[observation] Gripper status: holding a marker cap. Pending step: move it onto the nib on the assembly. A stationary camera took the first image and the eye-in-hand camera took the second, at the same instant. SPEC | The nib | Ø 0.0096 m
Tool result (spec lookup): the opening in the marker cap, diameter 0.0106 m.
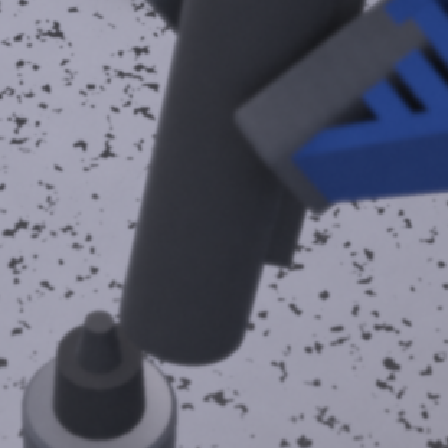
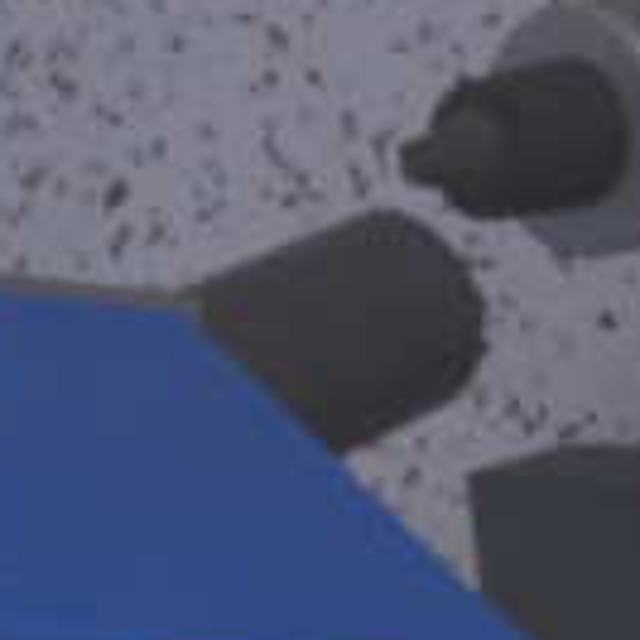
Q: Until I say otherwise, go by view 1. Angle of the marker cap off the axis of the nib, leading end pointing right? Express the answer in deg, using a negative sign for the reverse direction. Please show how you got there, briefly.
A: Leading end at [182, 321]
30 mm back along its center line: [239, 83]
If it were straight, that would be at [191, 98]
The difference has a component of 48.4 px right
At about 11.54 px/mm, that's 48.4 / 11.54 = 4.2 mm
Its tail end leans asin(4.2 / 30) = 8° that way, so its leading end points left
=> -8
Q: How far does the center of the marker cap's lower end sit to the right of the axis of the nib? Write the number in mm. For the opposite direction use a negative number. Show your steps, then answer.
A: Leading end at [182, 321], nib at [99, 321]
Gap along the axis ≈ 2.7 mm
Pushed straight on, it lands at [181, 338]
Its miss has a component of 82.4 px right
Scale that way ≈ 10.25 px/mm
Offset = 82.4 / 10.25 = 8.0 mm
=> 8.0
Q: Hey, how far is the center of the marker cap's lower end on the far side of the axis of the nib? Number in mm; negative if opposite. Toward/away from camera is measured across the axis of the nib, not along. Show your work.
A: View 1: leading end at [182, 321], nib at [99, 321]
View 2: leading end at [400, 310], nib at [415, 163]
Let g be the gap along the axis, d the offset away from view 1's camera, and s the offset to the right in view 1
s ≈ 8.0 mm
In view 1 it looks 0.0 mm out along the axis: 0.64 g + 0.77 d - 0.02 s = 0.0
In view 2 it looks 2.4 mm out along the axis: 0.73 g - 0.68 d - 0.11 s = 2.4
Solving: g = 2.6 mm, d = -2.0 mm
=> -2.0
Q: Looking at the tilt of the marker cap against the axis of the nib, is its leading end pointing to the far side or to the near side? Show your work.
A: If it were straight, the marker cap would be seen about 40° from end-on
It's seen about 45° from end-on
Its tail end leans 45 - 40 = 5° to the far side, so its leading end points to the near side
=> near side
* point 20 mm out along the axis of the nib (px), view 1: [99, 181]
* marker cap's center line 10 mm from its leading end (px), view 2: [290, 360]
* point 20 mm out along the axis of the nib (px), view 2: [151, 217]
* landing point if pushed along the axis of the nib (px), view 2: [434, 302]
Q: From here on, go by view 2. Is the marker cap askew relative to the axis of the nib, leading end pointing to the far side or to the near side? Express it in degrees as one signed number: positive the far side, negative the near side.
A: 6
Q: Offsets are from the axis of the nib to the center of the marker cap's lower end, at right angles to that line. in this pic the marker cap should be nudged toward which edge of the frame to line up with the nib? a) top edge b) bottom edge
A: a
